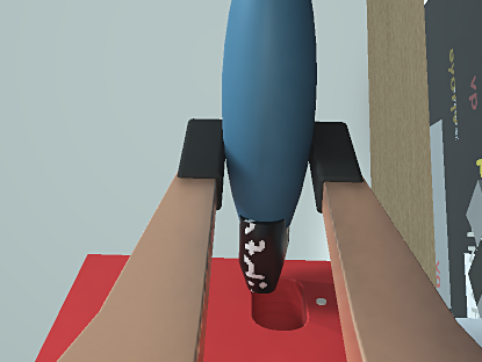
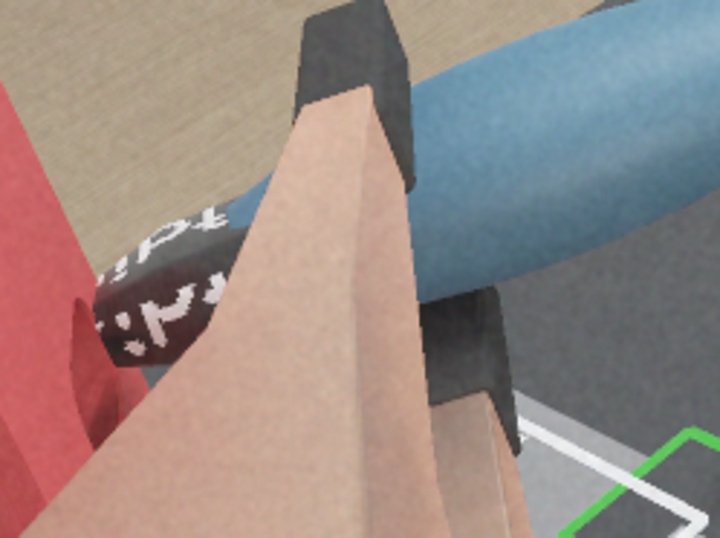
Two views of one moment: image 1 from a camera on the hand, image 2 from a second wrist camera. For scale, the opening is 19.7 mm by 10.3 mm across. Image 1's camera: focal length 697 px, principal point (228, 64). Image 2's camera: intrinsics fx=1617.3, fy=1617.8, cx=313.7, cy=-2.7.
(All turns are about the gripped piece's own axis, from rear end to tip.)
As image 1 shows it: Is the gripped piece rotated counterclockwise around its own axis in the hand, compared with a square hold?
No
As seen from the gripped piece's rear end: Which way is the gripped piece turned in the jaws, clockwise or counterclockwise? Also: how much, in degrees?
Clockwise, 9.0°
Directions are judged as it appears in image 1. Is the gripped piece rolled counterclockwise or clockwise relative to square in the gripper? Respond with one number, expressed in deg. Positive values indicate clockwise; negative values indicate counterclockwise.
+9.0
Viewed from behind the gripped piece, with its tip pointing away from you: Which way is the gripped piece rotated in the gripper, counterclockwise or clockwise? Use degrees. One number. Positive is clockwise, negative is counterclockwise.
+9.0
